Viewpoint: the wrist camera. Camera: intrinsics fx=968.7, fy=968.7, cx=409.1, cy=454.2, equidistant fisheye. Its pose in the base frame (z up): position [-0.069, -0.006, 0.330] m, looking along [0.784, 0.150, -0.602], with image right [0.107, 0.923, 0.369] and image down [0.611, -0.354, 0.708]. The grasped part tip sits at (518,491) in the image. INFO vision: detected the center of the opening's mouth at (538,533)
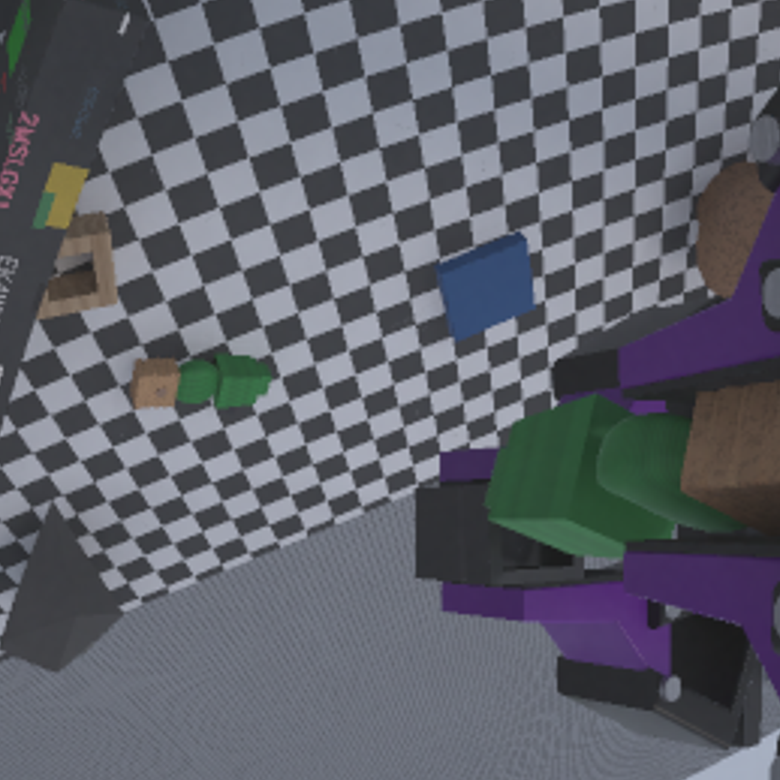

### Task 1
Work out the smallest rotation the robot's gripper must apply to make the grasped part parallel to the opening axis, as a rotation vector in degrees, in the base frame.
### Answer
[1, 2, 0]
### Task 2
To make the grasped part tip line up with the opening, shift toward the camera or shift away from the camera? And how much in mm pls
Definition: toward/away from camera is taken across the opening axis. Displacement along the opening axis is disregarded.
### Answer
Away, 4 mm
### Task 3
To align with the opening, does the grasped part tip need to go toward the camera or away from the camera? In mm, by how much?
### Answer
Away, 4 mm
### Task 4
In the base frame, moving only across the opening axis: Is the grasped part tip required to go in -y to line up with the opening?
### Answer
No
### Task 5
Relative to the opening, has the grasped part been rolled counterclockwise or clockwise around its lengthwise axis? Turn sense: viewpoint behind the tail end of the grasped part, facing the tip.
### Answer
Clockwise
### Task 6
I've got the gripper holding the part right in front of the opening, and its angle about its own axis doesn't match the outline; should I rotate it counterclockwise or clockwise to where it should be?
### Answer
Rotate it 20° counterclockwise.
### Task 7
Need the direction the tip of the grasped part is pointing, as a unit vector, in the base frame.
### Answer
[0.68, -0.37, -0.64]
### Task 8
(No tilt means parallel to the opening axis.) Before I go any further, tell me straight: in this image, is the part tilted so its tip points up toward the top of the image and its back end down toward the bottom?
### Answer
No
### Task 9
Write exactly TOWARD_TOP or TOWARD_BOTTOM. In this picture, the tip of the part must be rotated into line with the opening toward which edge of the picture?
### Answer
TOWARD_TOP
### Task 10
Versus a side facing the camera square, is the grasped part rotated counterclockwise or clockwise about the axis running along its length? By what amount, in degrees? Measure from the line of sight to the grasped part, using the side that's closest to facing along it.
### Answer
Clockwise, 24°
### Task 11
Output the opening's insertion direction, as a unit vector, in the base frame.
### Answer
[0.66, -0.35, -0.67]
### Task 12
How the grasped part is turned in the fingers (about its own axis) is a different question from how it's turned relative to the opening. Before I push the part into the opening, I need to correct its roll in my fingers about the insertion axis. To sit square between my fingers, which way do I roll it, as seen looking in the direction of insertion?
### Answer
Counterclockwise
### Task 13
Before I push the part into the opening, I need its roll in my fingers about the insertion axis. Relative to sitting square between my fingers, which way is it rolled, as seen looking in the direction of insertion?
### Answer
Clockwise
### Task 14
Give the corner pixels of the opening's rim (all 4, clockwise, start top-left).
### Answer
(501,498), (572,497), (573,566), (502,570)
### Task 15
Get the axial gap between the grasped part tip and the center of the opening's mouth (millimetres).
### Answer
0 mm
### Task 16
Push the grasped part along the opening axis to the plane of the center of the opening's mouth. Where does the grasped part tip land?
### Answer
(517,491)
